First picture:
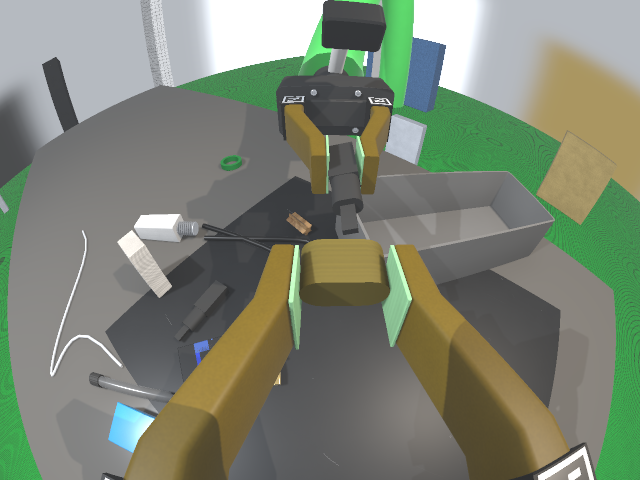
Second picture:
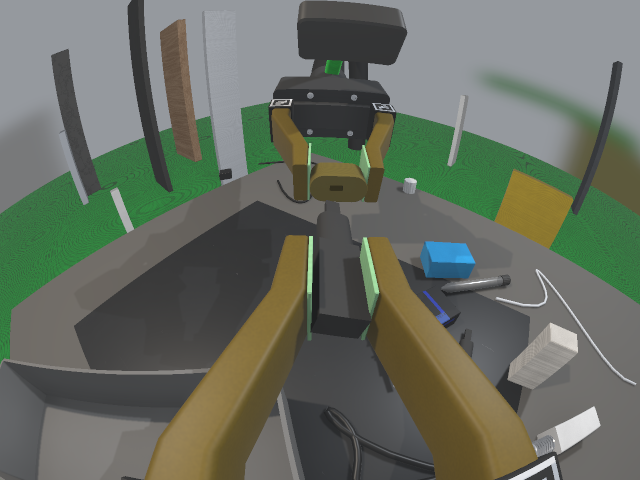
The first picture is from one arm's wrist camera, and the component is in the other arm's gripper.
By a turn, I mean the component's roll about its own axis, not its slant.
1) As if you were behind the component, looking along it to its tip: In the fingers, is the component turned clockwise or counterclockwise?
Clockwise
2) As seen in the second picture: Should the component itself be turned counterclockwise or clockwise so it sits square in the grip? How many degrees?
14° counterclockwise
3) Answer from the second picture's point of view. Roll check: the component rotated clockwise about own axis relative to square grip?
Yes
